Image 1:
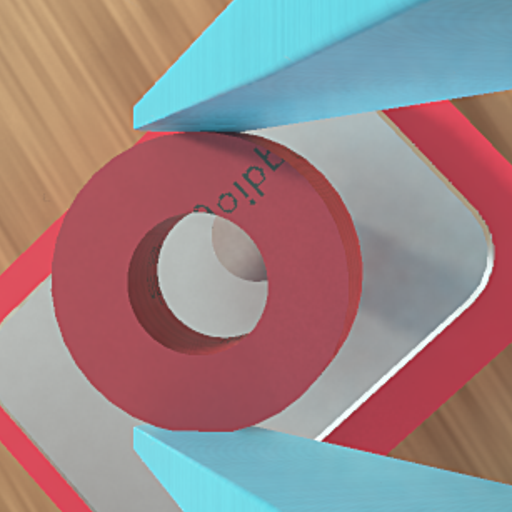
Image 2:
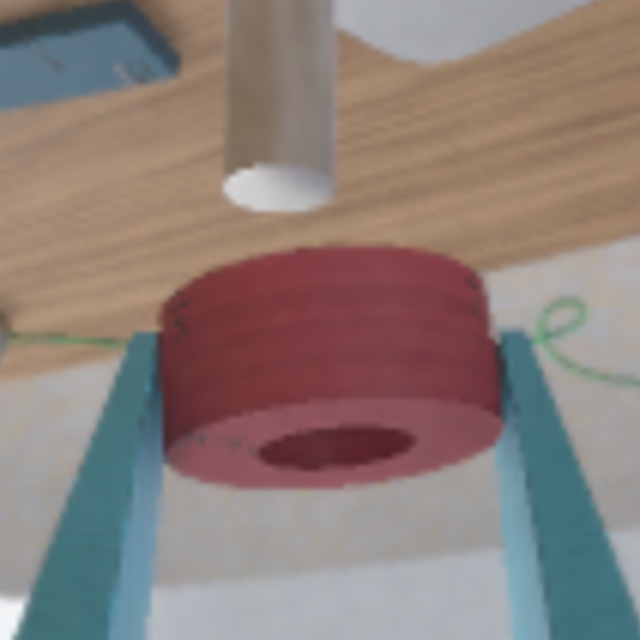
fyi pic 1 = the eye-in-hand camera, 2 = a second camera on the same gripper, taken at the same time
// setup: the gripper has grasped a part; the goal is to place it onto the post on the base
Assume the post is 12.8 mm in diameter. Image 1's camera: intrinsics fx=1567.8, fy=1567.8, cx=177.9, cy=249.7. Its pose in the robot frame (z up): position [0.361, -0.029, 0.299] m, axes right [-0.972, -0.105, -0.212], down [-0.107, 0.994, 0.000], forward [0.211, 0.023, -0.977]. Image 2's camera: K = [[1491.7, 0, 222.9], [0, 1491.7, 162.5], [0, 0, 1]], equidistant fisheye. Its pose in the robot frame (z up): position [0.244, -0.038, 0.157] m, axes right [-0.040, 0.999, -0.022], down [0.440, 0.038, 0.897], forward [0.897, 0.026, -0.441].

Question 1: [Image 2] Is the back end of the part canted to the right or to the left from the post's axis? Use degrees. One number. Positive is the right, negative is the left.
5

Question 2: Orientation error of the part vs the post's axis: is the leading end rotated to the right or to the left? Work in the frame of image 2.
Left

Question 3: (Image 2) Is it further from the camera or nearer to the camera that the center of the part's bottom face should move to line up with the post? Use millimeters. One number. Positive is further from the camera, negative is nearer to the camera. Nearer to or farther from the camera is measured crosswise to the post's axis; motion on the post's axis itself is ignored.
-2.2

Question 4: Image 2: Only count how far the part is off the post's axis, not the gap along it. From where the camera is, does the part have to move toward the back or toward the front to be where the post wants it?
front

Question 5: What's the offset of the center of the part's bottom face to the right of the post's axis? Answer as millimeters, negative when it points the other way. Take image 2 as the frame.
4.9

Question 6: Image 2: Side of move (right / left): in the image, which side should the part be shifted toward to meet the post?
Left
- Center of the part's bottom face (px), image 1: [222, 271]
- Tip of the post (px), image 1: [257, 235]
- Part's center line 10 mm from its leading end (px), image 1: [207, 279]
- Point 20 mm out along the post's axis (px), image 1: [230, 233]
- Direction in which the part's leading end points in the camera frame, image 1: [0.22, -0.08, 0.97]
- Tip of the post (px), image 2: [279, 189]
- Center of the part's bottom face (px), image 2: [323, 308]
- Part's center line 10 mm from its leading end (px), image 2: [331, 394]
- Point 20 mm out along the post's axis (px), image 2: [278, 357]
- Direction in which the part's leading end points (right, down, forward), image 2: [-0.06, -0.90, 0.44]
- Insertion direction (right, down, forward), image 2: [0.02, -0.90, 0.44]
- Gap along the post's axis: 13.5 mm
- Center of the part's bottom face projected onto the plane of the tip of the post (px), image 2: [322, 197]
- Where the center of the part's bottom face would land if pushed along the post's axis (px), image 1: [240, 270]

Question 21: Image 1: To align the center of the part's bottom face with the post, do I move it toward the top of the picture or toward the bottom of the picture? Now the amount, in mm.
Up, 4.8 mm

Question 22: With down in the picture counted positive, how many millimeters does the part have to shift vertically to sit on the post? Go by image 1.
-4.8 mm
